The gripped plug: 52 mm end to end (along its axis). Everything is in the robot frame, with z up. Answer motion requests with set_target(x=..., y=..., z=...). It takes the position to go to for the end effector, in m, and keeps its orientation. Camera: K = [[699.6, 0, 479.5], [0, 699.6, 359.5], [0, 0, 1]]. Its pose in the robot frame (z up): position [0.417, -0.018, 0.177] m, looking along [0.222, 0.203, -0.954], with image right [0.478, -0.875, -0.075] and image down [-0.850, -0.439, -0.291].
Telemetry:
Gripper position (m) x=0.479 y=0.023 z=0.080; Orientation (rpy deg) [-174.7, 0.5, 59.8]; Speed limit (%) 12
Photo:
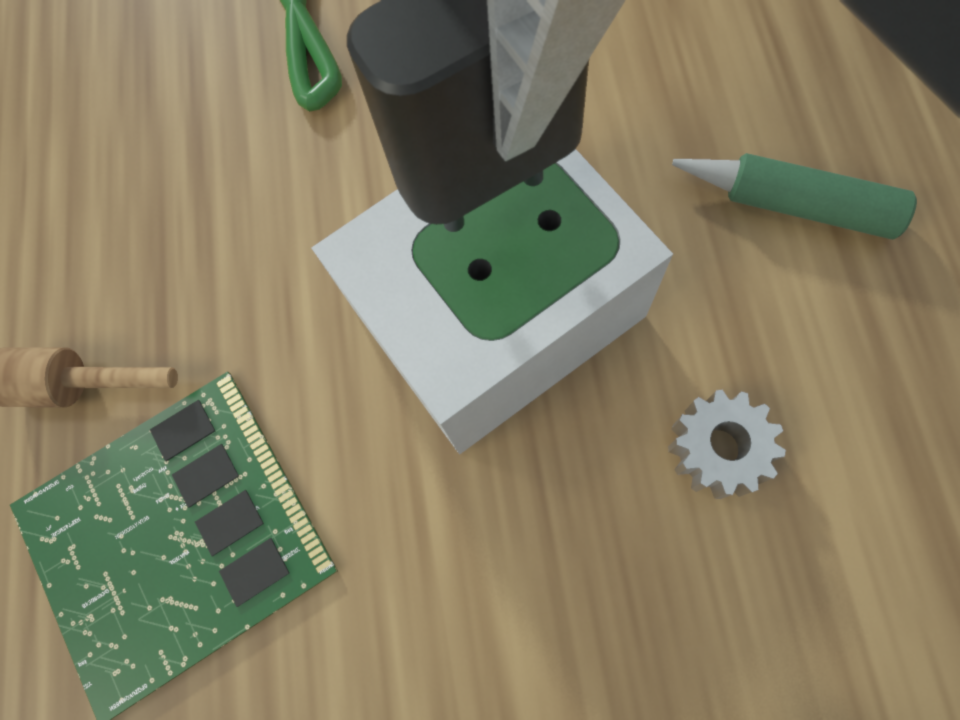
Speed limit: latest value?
12%
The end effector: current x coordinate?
0.479
